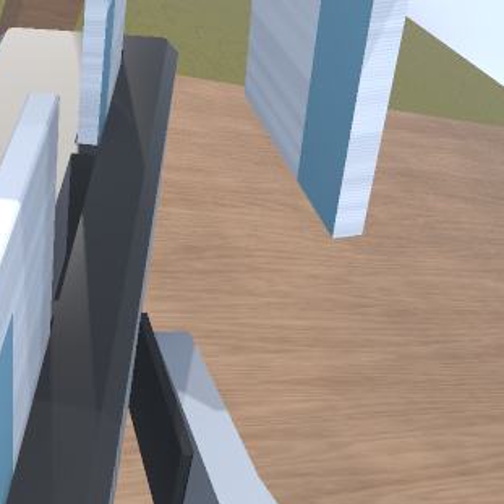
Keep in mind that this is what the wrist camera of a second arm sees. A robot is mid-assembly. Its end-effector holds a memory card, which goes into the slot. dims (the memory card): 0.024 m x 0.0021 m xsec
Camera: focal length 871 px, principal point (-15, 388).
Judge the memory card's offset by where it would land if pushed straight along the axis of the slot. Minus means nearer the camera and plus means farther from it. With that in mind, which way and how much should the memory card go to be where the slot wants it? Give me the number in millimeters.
+1 mm
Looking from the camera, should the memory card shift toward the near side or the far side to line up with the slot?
Far side
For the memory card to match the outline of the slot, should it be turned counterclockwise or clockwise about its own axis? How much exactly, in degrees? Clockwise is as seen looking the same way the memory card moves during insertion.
Clockwise, 15.3°
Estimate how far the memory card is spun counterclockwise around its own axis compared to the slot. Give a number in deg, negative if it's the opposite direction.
+15.3
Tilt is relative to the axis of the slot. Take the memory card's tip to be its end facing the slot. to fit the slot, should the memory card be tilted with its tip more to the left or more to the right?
left
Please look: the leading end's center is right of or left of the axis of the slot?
Right
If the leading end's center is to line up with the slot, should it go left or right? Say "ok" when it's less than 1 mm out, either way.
Left
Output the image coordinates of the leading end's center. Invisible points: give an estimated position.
(295, 158)
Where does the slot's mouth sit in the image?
(65, 218)
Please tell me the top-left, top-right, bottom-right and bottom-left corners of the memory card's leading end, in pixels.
(244, 97), (267, 94), (361, 236), (331, 240)
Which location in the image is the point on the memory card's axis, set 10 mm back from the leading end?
(311, 36)
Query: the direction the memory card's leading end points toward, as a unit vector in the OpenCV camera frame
[0.12, 0.73, 0.68]
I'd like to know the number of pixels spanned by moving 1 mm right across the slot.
10.7
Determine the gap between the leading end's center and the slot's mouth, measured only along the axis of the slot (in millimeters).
9 mm
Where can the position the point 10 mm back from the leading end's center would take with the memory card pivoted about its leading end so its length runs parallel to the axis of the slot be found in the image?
(326, 36)
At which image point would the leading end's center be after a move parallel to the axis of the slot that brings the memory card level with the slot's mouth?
(273, 246)
